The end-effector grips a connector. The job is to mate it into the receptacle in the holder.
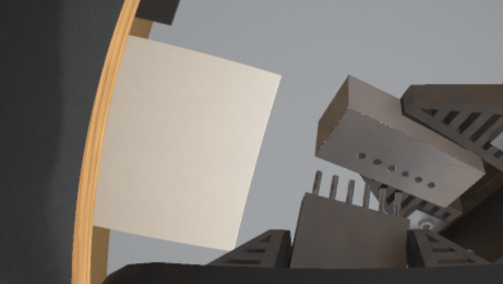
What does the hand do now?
Swing the connector's back end 7.3 deg right and 8.9 deg toward the camera, pivoting on its leading end. Roll it 11.2 deg clockwise, as seen from its back end. Move the connector 11.8 mm right and 1.8 mm toward the camera. Then guide it straight in.
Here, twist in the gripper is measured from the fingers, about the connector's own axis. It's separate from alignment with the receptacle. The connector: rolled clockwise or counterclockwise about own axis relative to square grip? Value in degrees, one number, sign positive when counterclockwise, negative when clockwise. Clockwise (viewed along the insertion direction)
-17.4
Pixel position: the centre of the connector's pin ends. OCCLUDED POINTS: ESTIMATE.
(359, 183)
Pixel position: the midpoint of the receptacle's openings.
(398, 171)
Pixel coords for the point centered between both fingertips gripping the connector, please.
(348, 242)
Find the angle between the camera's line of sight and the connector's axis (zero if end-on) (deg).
58.5 deg
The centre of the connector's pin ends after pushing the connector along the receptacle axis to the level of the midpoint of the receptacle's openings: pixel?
(359, 177)
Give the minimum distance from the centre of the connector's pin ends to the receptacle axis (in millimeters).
11.9 mm
